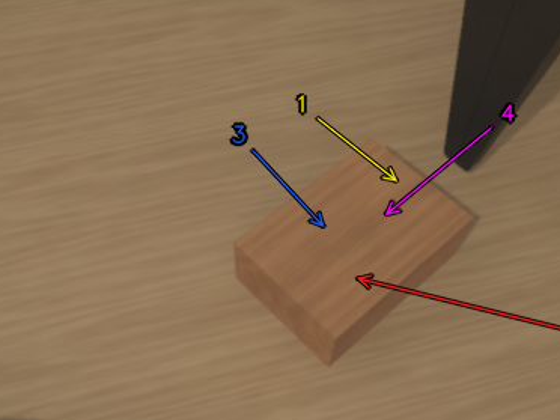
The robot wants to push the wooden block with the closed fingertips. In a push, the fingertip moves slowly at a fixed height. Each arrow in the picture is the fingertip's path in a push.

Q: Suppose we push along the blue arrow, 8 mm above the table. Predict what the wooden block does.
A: It slides along with almost no turn.
